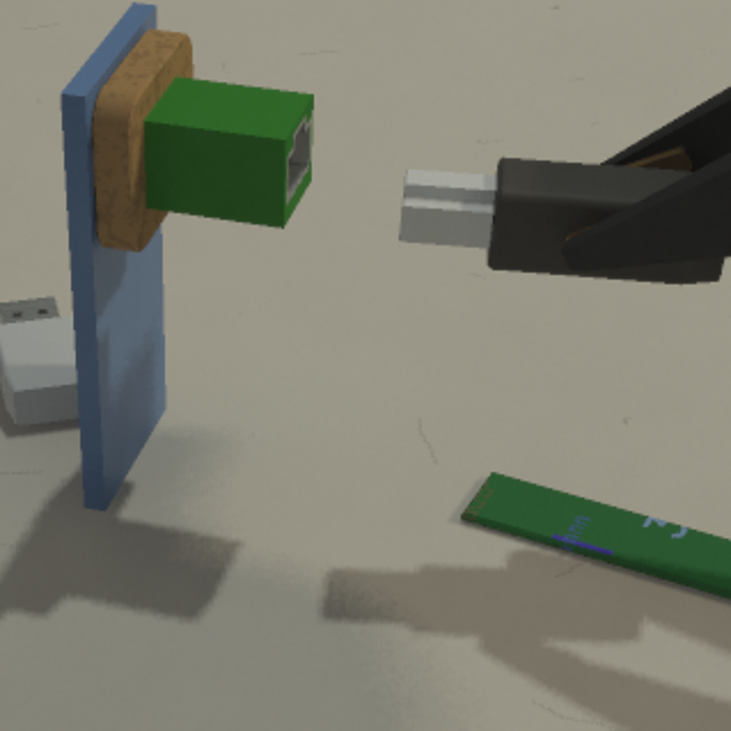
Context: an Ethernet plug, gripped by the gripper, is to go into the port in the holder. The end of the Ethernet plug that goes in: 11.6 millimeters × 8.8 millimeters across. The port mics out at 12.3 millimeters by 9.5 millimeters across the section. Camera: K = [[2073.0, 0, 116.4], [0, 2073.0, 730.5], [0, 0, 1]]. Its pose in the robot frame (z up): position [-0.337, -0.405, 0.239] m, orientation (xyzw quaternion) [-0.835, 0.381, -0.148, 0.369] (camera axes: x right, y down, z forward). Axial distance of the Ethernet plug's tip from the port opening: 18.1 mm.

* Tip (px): (402, 206)
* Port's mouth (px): (298, 161)
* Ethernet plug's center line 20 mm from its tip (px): (523, 215)
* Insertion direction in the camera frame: [-0.94, -0.21, 0.27]
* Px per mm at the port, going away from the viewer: 1.4
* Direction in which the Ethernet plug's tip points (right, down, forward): [-0.99, -0.10, 0.10]
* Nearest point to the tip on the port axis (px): (404, 176)
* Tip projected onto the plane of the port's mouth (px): (297, 191)

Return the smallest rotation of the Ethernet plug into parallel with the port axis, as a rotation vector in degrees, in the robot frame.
[-2, -1, -12]

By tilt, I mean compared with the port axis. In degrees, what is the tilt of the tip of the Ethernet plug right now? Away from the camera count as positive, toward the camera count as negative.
-11°

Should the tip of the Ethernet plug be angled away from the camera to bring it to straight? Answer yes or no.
yes

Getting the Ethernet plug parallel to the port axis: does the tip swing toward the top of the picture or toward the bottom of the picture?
Up

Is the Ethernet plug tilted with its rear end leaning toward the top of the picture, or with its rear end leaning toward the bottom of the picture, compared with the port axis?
Up

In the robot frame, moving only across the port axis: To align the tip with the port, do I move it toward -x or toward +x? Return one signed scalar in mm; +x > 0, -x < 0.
+0.1

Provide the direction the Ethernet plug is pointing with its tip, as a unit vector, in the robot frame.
[-0.55, 0.83, 0.04]

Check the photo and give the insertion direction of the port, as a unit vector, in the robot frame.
[-0.37, 0.93, 0.00]
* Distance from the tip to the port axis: 5.4 mm
